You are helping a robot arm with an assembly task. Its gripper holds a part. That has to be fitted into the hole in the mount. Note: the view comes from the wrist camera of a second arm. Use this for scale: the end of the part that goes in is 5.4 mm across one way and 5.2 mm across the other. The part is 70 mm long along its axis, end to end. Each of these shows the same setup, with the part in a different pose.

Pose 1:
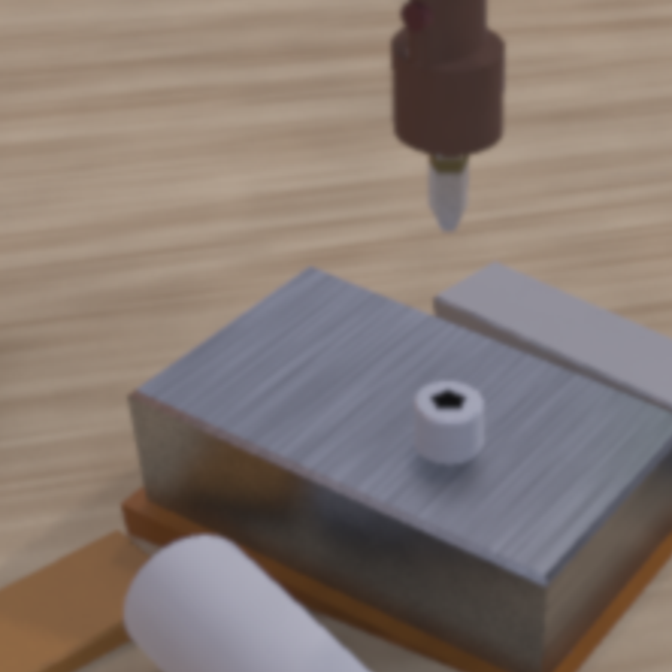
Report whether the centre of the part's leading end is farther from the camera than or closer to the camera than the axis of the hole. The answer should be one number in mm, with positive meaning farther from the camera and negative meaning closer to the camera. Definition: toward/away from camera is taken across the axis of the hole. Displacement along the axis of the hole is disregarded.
0

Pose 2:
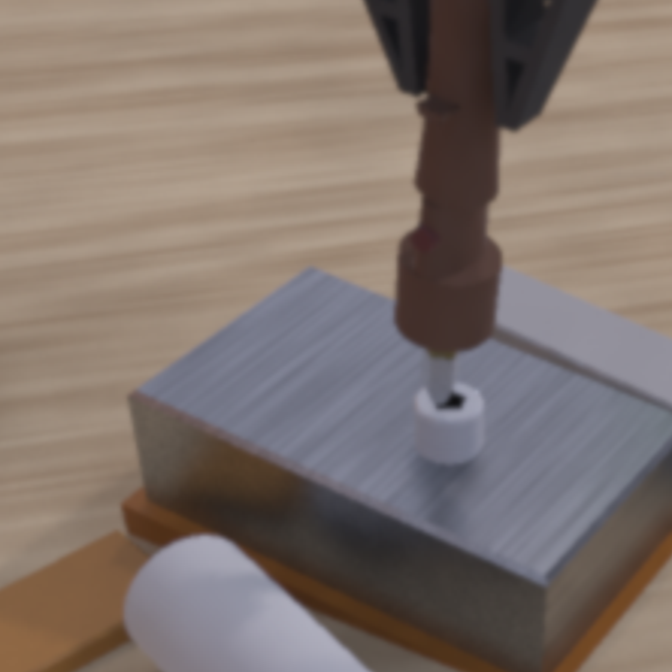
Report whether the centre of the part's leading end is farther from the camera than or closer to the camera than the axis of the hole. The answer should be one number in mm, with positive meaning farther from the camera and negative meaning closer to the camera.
-3

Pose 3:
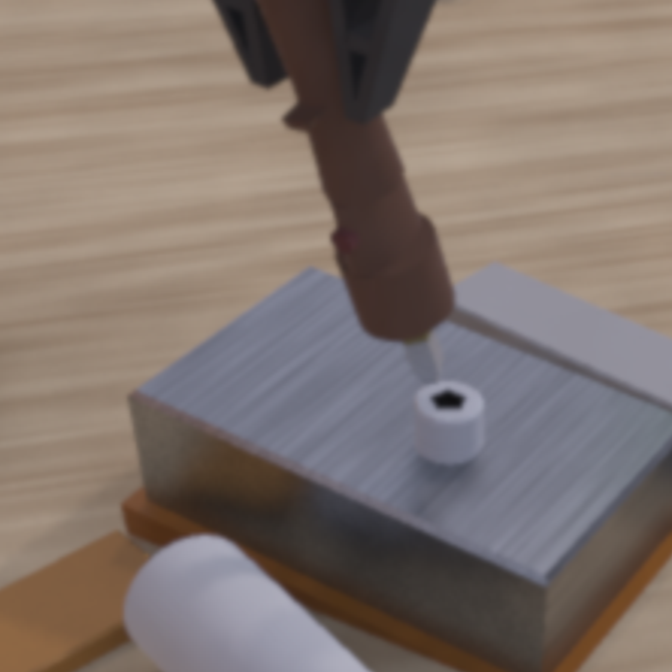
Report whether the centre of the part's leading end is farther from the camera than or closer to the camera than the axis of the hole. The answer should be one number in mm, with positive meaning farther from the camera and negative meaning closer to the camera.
2

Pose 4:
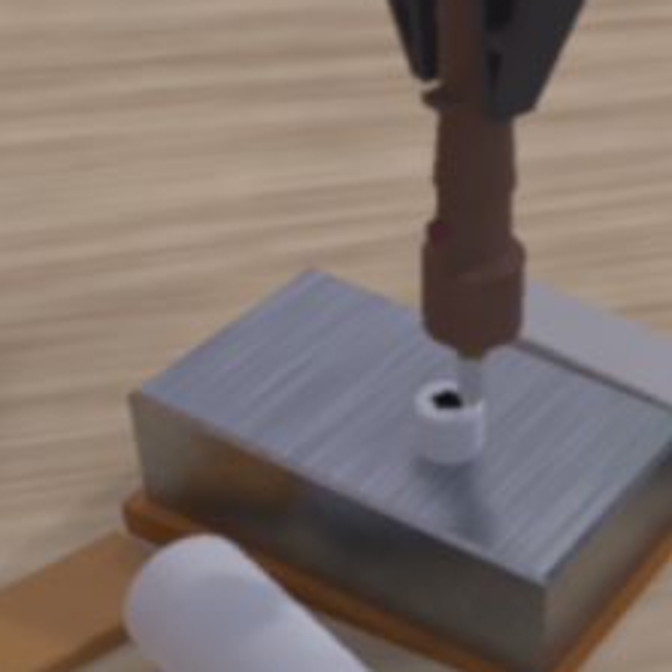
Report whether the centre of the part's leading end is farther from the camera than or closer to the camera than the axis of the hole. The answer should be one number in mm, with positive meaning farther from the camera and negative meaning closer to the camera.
-3

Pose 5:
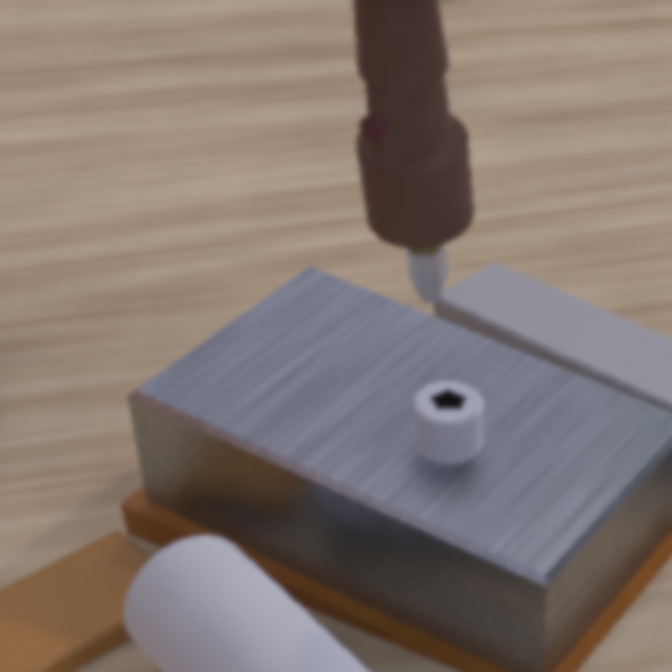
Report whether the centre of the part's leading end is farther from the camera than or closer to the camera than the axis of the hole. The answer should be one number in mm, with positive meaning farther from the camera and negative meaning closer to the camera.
-3

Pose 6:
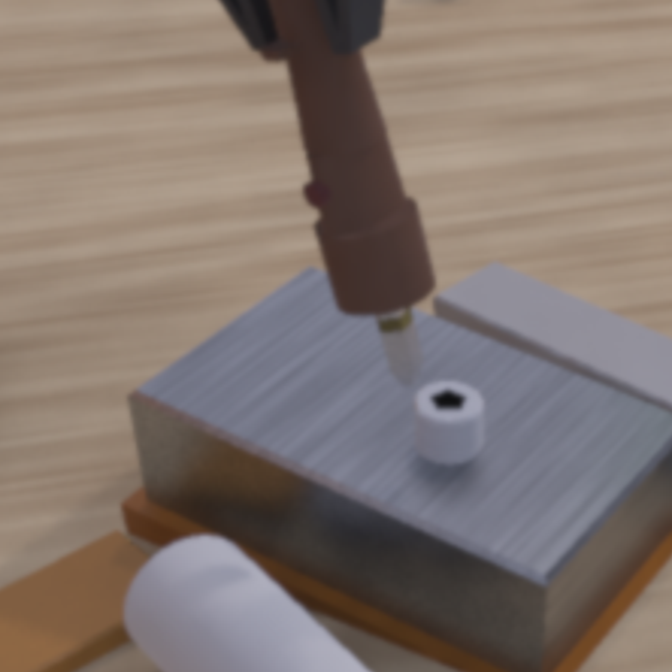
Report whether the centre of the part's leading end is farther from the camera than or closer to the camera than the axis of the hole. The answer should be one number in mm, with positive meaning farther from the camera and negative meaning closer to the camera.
-4

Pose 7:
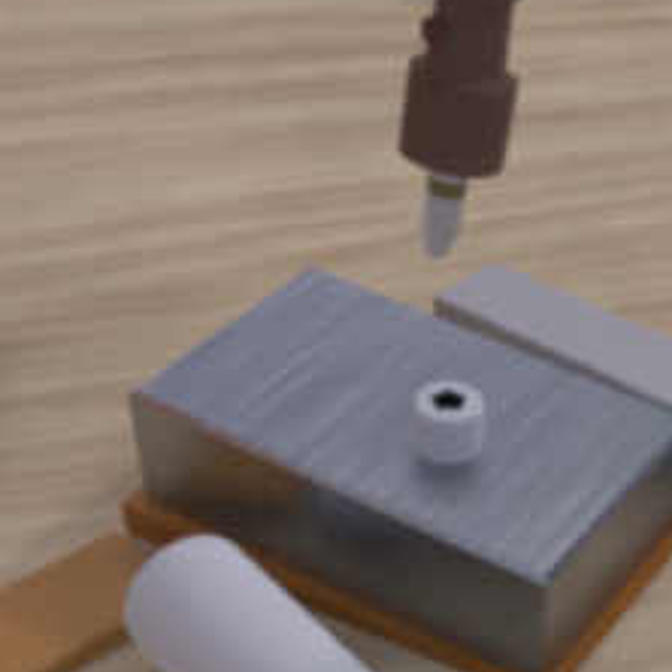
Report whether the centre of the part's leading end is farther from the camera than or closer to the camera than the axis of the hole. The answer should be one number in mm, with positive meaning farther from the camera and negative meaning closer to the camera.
1

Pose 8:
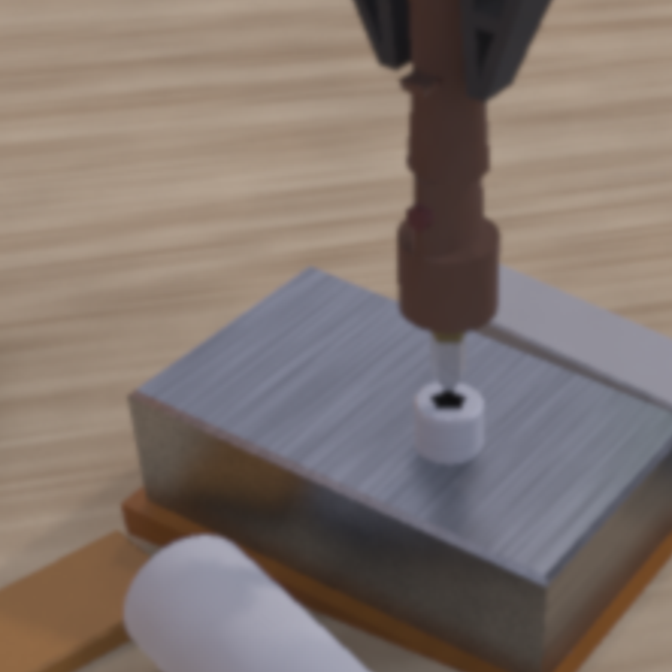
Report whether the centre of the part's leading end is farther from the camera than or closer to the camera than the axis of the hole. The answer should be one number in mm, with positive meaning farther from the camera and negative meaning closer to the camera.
0
